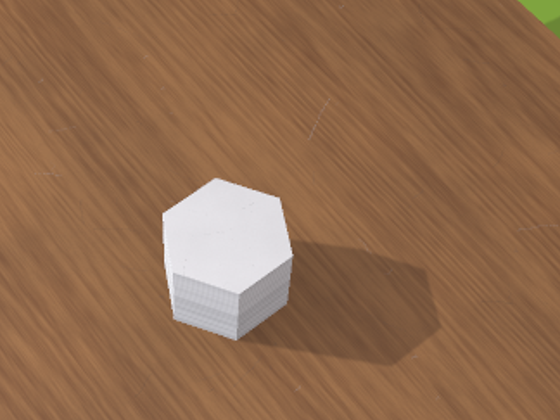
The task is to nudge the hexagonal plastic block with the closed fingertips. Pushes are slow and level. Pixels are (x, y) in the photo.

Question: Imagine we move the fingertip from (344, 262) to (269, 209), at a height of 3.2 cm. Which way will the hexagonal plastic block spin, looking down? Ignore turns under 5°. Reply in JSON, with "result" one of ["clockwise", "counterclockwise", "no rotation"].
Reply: {"result": "counterclockwise"}
